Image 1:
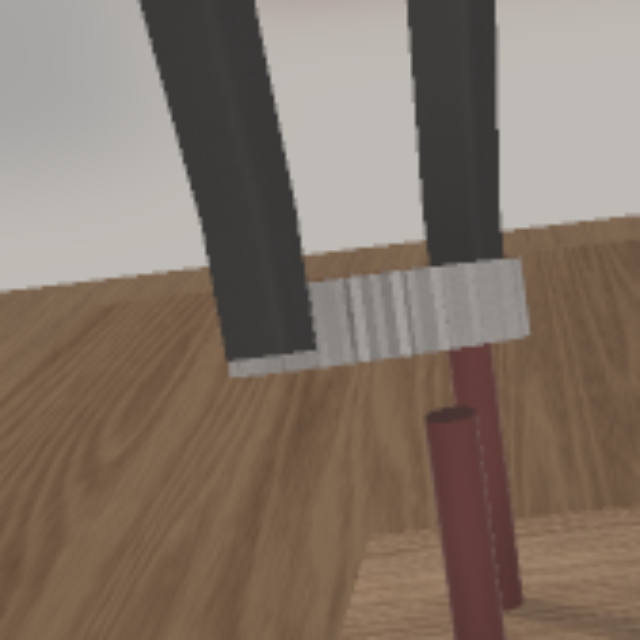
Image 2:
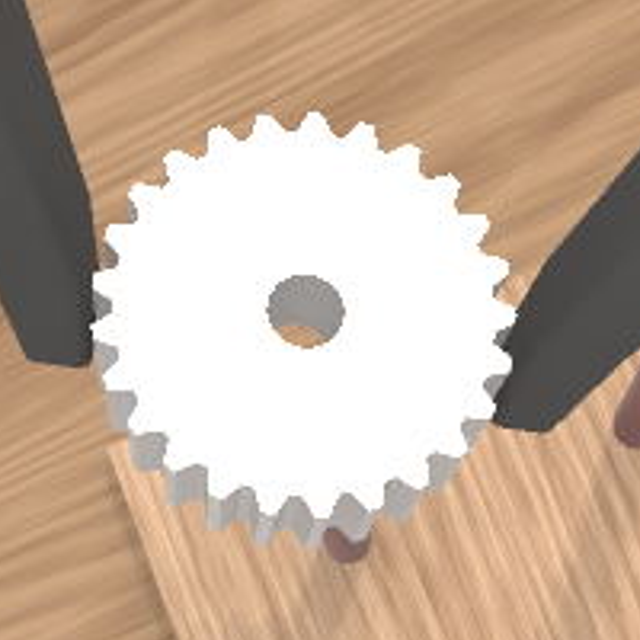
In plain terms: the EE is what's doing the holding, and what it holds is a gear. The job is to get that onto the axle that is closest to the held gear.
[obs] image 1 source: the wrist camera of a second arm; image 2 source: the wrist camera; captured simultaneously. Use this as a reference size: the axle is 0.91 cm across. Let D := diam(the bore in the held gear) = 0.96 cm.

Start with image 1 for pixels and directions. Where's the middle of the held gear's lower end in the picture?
(382, 355)
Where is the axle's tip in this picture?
(450, 414)
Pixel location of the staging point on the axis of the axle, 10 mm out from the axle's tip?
(442, 358)
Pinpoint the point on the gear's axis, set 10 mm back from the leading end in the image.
(374, 297)
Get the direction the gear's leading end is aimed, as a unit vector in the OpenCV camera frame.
[0.13, 0.99, -0.02]
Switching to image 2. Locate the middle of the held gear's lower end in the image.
(295, 359)
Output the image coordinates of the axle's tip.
(320, 457)
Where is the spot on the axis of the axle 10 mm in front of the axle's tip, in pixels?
(314, 438)
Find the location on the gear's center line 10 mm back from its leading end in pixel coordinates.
(302, 323)
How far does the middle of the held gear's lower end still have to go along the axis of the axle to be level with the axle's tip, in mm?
11.4 mm
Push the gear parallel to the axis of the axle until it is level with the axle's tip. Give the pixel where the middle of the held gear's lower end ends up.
(303, 386)
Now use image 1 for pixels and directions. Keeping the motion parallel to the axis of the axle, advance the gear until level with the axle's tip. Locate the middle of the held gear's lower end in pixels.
(391, 418)
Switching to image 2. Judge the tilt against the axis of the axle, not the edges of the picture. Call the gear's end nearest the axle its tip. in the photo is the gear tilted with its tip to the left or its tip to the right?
left
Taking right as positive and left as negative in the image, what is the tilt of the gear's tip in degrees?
-13°
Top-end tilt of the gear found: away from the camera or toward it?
The top end is tilted 2° away from the camera.
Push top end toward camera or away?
toward
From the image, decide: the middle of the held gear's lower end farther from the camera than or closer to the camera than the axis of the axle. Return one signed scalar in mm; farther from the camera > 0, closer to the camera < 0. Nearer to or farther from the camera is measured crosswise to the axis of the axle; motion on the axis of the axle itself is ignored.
+10.4
